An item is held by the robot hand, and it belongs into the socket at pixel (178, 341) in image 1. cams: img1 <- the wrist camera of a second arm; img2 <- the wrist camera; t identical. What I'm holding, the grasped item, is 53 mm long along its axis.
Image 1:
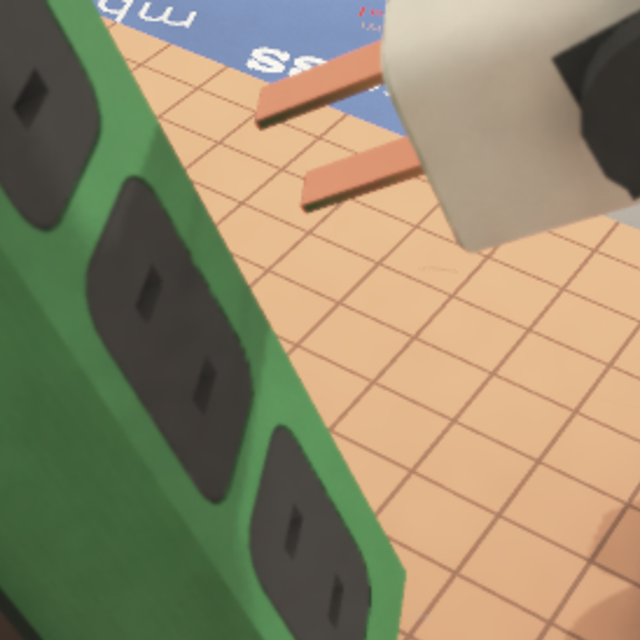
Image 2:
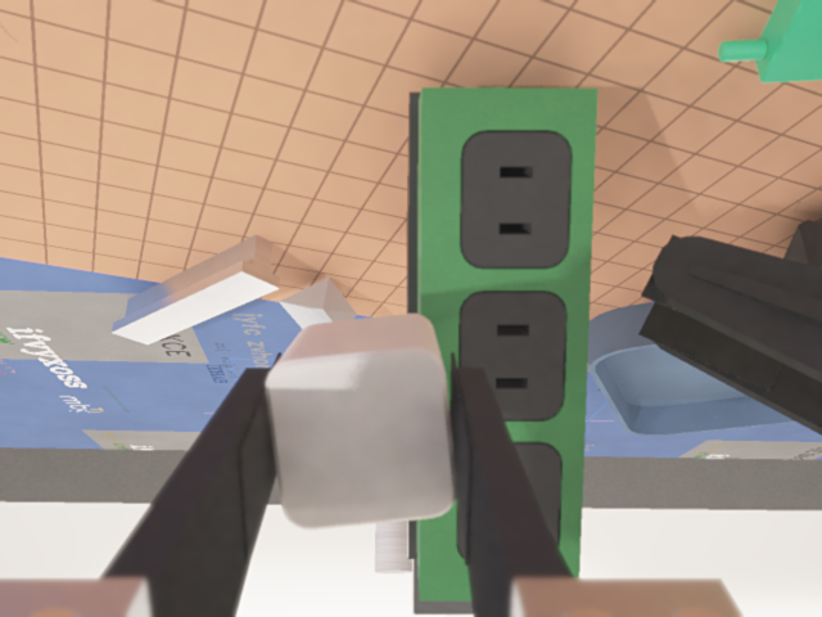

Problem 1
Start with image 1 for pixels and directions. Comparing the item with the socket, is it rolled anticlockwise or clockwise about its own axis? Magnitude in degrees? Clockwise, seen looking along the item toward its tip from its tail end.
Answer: anticlockwise, 6°
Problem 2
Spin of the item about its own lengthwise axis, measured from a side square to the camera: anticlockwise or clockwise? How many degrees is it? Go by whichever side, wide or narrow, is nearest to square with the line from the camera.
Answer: anticlockwise, 32°
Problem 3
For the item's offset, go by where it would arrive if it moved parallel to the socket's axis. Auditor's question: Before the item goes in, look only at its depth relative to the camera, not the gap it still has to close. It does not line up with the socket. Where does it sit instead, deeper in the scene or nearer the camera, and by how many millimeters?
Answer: Deeper in the scene, 28 mm
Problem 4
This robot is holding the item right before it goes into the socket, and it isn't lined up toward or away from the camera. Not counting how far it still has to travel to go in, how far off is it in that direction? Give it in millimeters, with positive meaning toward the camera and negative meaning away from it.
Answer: -28 mm
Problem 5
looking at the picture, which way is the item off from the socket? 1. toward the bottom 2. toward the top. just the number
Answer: 2
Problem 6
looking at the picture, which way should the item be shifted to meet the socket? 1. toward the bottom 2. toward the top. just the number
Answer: 1
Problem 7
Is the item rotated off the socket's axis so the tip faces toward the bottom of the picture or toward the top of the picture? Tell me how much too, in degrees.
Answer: 0°
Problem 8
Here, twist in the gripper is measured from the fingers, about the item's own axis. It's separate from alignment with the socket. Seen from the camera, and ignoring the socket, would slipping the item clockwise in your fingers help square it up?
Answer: Yes
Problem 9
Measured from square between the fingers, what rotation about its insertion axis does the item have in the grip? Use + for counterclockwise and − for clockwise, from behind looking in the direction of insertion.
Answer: 6°
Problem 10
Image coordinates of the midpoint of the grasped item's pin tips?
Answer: [281, 153]
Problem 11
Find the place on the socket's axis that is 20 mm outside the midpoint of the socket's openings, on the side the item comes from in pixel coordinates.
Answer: [357, 286]
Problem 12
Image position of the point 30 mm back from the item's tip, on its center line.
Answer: [542, 57]
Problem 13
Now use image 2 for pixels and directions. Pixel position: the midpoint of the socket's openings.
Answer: [512, 357]
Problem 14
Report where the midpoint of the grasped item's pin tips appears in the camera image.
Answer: [373, 365]
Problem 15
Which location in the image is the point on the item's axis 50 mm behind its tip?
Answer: [362, 436]
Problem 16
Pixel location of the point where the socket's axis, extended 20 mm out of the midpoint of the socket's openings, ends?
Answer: [527, 378]
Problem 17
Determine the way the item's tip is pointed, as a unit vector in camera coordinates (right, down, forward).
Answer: [0.00, -0.13, 0.99]
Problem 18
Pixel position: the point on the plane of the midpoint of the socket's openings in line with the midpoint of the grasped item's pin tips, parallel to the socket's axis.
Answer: [374, 359]
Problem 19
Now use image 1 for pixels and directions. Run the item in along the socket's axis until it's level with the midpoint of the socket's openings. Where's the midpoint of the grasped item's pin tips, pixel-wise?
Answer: [231, 171]
